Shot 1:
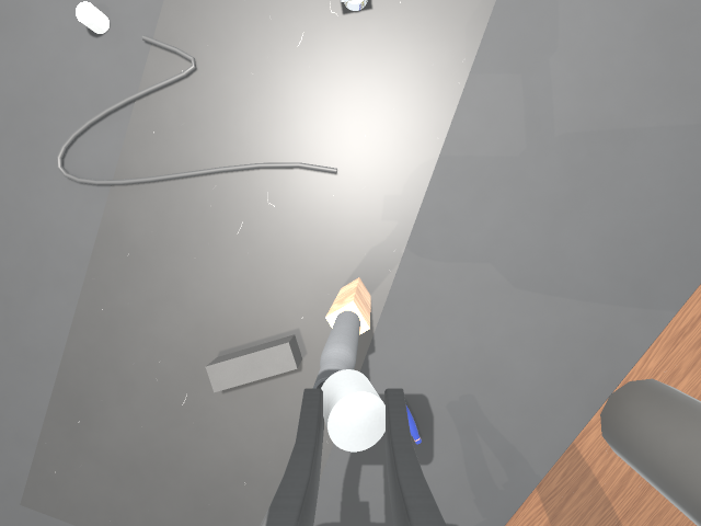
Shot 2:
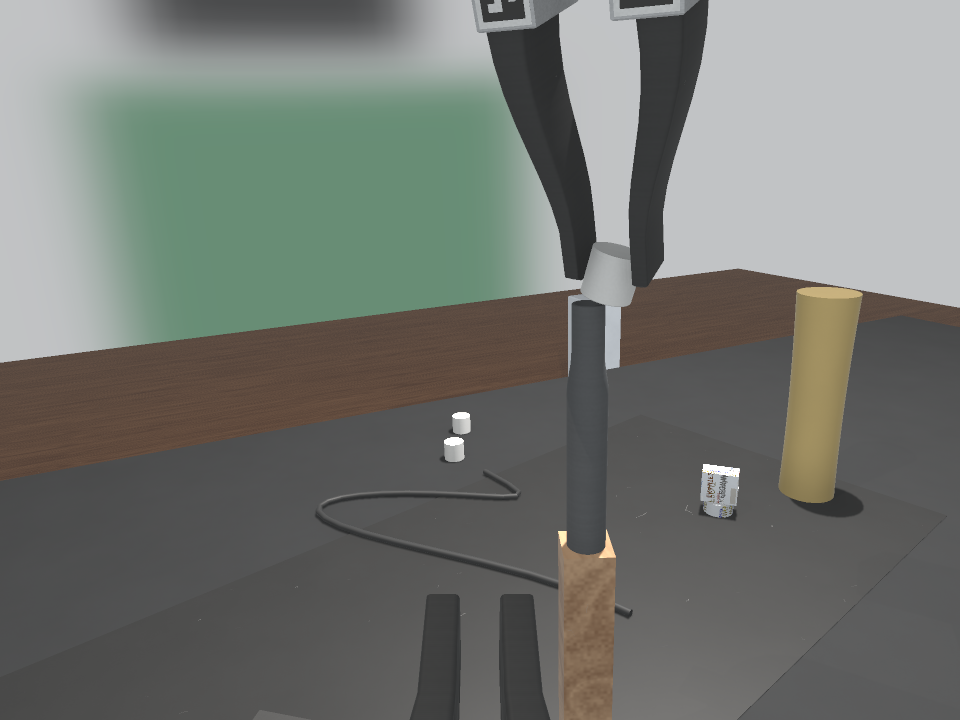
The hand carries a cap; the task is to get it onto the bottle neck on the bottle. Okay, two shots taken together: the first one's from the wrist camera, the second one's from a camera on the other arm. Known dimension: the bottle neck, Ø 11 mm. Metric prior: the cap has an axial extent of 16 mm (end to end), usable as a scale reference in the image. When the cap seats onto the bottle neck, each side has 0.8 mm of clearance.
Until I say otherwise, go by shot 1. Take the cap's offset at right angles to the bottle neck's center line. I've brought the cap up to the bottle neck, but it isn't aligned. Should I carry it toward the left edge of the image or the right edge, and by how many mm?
The left edge, 5.1 mm

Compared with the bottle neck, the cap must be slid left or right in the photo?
Left

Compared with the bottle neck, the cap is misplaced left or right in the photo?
Right

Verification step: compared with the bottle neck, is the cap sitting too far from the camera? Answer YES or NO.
NO

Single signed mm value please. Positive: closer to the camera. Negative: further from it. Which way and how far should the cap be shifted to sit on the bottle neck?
-2.0

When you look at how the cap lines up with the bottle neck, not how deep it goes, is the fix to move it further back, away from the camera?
Yes

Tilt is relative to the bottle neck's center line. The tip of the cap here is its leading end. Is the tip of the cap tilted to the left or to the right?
The tip is tilted to the left.
